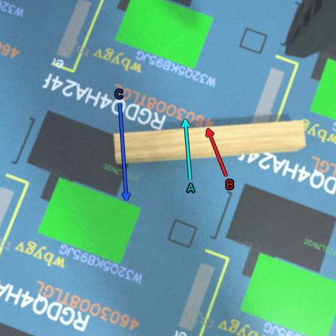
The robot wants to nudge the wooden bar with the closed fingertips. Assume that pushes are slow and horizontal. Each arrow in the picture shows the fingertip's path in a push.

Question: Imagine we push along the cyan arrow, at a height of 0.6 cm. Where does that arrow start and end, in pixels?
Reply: From (190, 178) to (185, 120)

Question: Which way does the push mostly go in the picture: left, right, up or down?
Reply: up

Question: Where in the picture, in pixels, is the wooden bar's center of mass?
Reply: (207, 142)

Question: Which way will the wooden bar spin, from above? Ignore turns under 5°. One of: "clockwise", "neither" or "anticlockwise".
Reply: clockwise
